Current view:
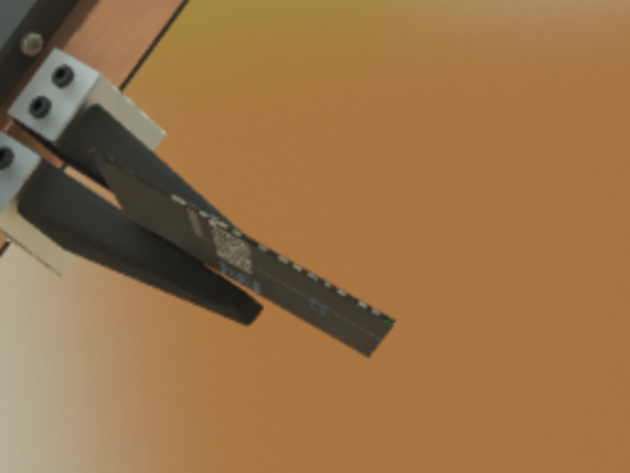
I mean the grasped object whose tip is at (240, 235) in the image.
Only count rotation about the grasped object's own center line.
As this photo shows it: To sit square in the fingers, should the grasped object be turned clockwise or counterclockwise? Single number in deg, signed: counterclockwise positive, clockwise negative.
-6
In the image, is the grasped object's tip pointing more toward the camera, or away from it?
toward
